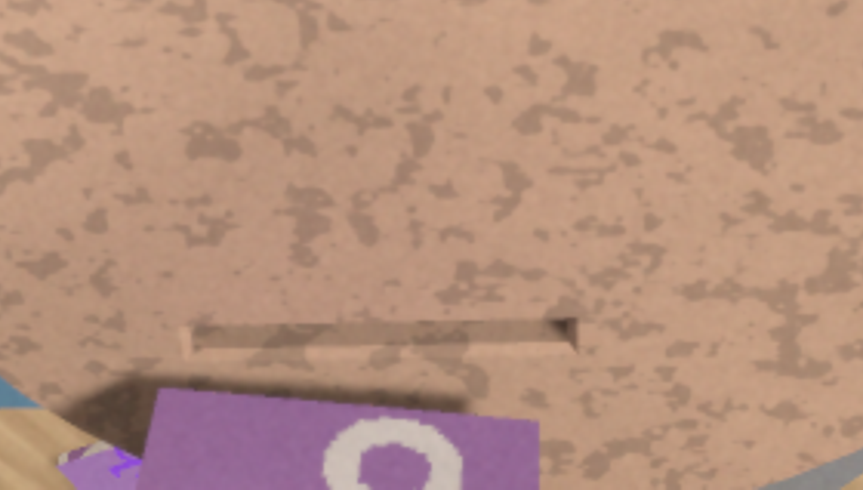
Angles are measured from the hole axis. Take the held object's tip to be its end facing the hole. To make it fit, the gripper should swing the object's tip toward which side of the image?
Left

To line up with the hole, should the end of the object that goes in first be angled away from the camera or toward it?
toward

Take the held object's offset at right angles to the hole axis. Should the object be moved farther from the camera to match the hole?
No

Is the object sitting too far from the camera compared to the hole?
Yes

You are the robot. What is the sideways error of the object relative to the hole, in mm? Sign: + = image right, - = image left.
-1.9 mm

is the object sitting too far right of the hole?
no

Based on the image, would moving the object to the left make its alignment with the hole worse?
Yes

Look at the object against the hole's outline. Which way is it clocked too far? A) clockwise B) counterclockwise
A

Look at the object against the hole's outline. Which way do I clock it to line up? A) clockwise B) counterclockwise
B
